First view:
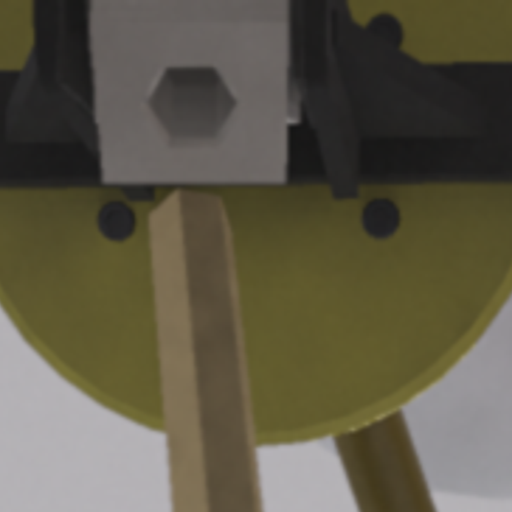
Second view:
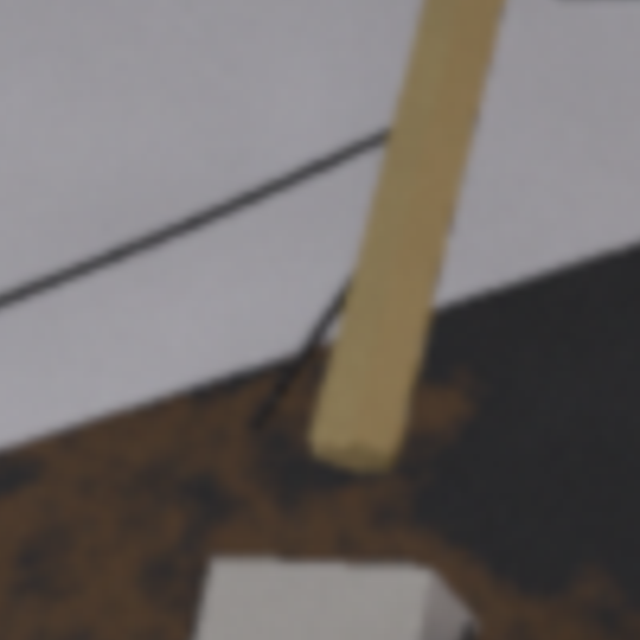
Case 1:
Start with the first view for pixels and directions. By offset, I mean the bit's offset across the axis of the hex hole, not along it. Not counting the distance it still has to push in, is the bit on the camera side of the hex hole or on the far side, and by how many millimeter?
On the far side, 4.9 mm.
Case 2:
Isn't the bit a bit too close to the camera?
No
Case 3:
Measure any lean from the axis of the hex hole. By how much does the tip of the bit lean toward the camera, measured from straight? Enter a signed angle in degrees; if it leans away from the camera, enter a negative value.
2°
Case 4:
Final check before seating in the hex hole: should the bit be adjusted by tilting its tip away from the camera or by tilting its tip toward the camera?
It should be adjusted by tilting its tip 2° away from the camera.
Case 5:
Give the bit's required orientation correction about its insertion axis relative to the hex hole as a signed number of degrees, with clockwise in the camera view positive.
-16°
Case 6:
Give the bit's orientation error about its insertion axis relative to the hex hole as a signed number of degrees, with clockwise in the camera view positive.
16°
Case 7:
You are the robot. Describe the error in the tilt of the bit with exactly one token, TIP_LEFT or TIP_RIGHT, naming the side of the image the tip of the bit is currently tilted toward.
TIP_LEFT
